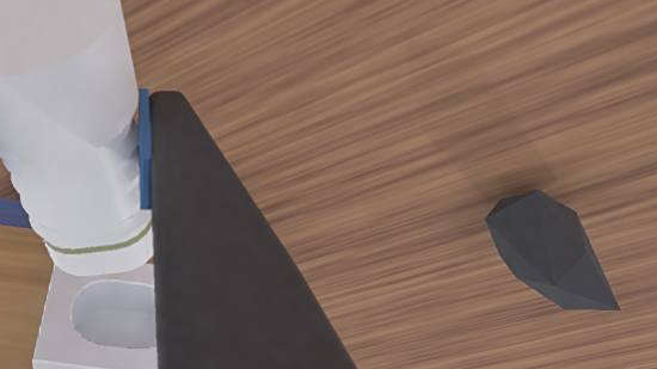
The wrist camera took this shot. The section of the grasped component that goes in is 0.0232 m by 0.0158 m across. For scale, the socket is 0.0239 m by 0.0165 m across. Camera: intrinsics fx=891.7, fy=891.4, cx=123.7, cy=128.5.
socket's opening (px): [123, 313]
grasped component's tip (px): [105, 243]
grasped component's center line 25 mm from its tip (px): [77, 164]
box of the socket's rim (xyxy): [71, 280, 174, 347]
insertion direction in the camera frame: [0.00, 0.67, 0.74]
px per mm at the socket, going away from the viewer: 3.9
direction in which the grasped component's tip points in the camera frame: [0.20, 0.68, 0.71]
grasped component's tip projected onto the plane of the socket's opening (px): [107, 311]
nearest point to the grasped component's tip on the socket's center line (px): [123, 245]
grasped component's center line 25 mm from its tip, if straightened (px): [104, 166]
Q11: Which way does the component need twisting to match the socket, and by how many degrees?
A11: Clockwise, 7.9°
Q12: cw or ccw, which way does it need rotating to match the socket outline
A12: cw
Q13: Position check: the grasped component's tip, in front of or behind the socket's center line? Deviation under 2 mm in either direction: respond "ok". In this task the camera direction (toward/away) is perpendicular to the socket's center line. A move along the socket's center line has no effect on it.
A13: ok
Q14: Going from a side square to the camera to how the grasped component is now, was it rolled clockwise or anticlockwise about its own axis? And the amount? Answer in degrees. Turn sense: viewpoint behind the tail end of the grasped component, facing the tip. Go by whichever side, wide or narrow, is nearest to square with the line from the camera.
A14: clockwise, 16.8°
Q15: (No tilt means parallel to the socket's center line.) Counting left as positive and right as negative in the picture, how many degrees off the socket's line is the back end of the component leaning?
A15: 11.5°
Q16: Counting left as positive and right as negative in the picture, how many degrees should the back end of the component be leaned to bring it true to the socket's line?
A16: -11.5°
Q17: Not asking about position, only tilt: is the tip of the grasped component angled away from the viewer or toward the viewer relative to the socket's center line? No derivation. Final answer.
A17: toward
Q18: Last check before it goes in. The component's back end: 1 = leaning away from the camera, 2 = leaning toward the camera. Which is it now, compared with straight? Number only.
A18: 1
